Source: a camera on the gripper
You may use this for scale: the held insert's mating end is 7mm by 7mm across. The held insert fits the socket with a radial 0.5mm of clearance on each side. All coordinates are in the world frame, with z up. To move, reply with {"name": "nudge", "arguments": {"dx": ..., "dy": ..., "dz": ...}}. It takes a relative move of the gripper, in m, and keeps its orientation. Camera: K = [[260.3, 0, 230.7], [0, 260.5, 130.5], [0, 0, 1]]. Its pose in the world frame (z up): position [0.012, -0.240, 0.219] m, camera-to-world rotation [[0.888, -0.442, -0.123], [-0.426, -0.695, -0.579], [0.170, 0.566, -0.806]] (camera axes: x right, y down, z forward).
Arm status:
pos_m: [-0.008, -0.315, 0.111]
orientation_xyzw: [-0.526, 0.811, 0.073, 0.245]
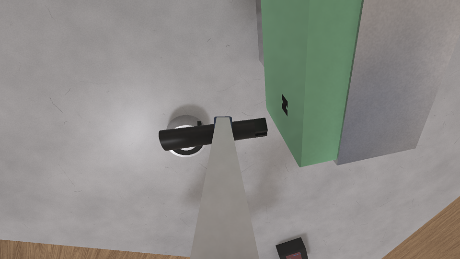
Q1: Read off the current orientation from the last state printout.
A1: [-0.526, 0.811, 0.073, 0.245]
